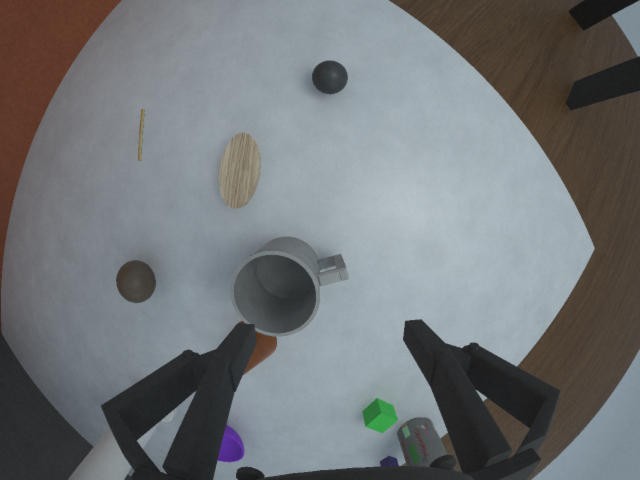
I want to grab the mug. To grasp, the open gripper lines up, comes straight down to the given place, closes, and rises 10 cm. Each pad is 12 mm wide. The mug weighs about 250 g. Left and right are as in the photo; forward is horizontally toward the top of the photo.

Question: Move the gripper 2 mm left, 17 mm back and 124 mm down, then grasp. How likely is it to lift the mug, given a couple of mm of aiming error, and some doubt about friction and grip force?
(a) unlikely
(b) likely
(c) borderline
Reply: b

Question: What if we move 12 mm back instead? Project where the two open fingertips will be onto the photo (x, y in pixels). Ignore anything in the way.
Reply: (257, 353) and (401, 349)

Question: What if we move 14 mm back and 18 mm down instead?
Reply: (263, 340) and (392, 338)
